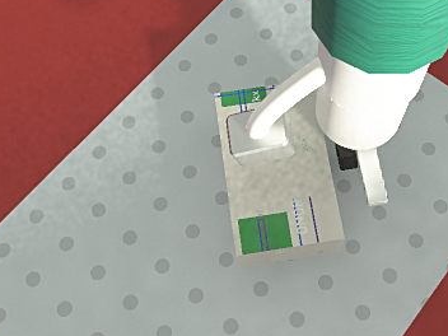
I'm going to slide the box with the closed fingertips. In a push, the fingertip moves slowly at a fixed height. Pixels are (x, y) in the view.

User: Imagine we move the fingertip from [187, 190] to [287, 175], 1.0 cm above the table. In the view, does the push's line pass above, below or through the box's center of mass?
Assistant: Through it

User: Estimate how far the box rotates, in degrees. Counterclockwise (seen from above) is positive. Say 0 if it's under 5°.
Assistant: 0
